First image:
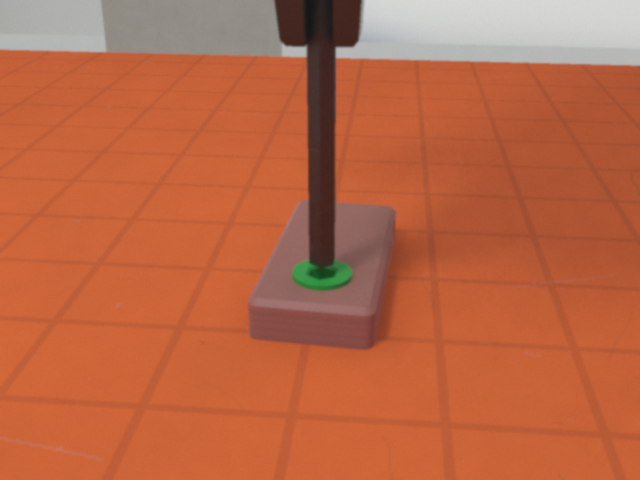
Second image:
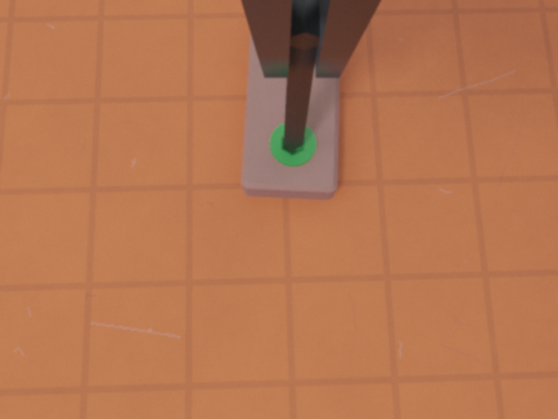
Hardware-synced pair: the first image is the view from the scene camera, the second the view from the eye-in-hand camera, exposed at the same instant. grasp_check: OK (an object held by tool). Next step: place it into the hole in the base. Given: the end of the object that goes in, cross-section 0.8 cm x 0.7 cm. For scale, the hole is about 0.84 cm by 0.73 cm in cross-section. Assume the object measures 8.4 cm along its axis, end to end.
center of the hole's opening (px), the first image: x=322, y=271
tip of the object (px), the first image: x=322, y=262
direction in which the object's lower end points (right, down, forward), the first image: [0.00, 0.90, 0.44]
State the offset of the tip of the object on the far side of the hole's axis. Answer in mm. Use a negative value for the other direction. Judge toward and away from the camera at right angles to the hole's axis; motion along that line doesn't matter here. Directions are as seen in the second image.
0.0
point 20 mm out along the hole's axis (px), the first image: x=322, y=207
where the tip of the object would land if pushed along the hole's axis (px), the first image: x=322, y=271
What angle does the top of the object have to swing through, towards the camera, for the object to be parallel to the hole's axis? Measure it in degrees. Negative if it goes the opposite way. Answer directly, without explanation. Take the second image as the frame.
-1
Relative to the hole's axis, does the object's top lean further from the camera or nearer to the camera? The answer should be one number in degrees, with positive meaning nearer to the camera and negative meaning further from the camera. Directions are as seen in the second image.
1
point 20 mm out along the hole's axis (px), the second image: x=295, y=122
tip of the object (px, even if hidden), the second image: x=293, y=140
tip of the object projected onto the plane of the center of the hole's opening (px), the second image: x=293, y=143
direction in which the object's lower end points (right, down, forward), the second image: [-0.01, 0.23, 0.97]
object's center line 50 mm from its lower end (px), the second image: x=299, y=80
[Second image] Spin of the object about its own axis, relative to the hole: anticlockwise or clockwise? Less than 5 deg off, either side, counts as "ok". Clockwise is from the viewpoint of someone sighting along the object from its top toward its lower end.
ok
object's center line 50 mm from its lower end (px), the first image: x=321, y=89
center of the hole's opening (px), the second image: x=293, y=143
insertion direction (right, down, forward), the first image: [0.00, 0.90, 0.43]
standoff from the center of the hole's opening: 3.1 mm
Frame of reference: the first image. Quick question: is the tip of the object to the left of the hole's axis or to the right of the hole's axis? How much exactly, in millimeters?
0.0 mm
